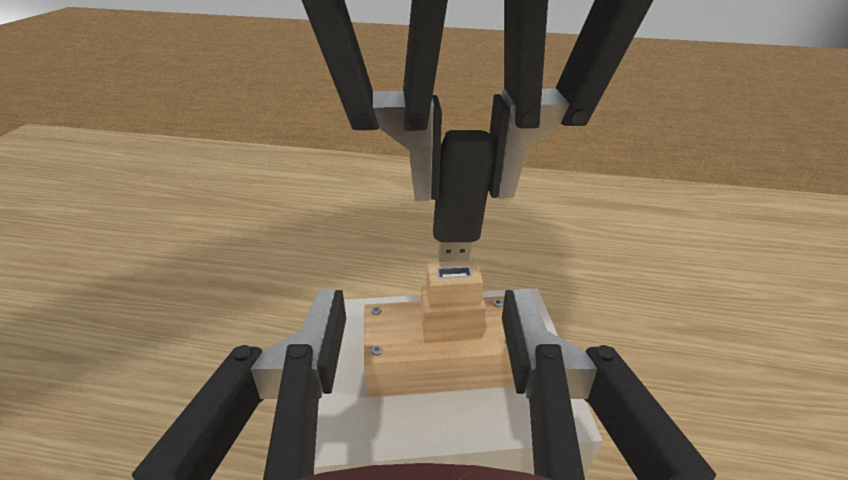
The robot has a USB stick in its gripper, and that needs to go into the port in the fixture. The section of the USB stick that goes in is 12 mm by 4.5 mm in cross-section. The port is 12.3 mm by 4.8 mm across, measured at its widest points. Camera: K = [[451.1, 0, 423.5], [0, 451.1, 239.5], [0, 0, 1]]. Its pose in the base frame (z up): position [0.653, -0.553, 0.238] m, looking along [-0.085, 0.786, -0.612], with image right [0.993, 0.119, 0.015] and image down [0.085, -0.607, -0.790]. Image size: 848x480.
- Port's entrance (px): x=454, y=272

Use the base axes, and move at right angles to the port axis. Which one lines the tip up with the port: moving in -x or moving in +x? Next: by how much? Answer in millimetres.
+x, 0.8 mm

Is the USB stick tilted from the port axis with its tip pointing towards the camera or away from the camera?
Away

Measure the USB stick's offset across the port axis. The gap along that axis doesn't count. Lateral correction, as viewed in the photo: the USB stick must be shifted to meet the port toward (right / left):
Right
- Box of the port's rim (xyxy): [438, 267, 470, 277]
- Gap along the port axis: 7.3 mm

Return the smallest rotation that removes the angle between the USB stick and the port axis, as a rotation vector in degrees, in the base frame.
[-2, -2, 0]

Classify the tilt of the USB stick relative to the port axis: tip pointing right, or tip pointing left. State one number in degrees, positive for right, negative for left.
-2

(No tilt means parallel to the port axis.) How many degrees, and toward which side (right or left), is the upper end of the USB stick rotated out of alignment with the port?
2° to the right

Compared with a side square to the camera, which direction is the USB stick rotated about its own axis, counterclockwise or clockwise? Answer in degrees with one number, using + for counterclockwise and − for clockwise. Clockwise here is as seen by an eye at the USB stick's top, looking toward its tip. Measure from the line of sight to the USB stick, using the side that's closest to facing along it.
12
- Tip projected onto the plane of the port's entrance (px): x=452, y=272
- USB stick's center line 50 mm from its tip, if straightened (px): x=462, y=138
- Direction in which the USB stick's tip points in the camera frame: [-0.05, 0.76, 0.64]
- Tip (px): x=453, y=258

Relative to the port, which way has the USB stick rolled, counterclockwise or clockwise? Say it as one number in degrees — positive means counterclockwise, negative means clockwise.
-1

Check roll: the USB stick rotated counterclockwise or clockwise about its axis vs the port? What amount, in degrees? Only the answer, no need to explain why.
Clockwise, 1°
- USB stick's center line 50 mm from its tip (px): x=467, y=141
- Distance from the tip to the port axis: 0.8 mm
